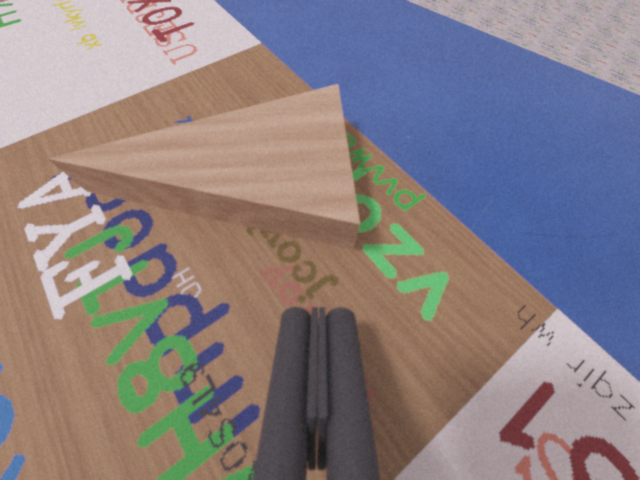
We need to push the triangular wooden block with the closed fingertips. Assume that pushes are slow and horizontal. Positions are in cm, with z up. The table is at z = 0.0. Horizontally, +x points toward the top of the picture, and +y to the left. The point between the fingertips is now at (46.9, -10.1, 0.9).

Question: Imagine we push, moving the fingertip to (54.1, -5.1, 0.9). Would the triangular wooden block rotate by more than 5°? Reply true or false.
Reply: true
